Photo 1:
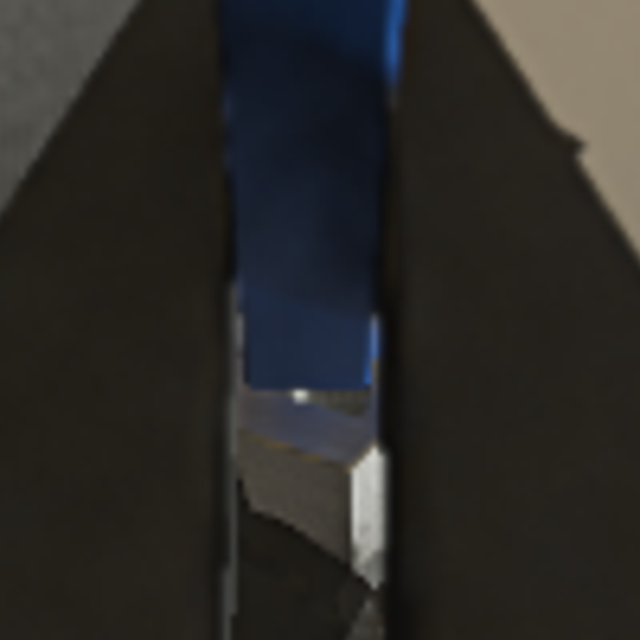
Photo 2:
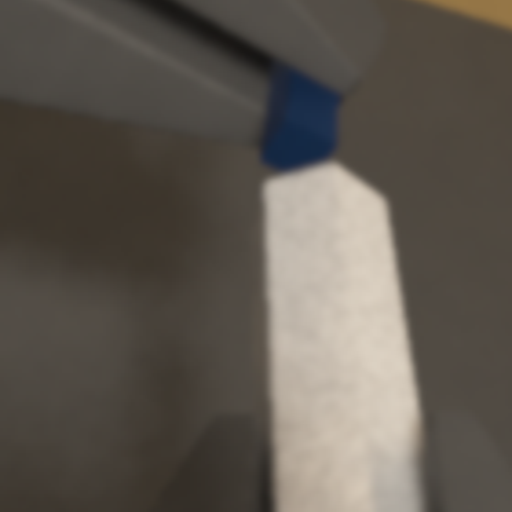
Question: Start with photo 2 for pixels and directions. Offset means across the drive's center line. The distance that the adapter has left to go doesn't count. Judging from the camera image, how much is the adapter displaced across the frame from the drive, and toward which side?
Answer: 2 mm toward the right

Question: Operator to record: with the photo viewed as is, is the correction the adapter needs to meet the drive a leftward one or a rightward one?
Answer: Leftward

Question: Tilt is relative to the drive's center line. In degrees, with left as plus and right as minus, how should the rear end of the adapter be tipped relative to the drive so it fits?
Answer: +5°

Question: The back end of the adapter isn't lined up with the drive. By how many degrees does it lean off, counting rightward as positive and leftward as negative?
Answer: +5°

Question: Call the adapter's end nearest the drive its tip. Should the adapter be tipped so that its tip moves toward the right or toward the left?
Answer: Its tip should move toward the right.

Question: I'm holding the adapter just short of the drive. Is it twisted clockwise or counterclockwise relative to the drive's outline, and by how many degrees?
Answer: Counterclockwise, 18 degrees.

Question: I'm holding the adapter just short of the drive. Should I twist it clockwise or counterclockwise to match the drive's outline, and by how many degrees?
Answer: Clockwise, 18 degrees.

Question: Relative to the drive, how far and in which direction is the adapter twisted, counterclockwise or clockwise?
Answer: It's twisted 18° counterclockwise.
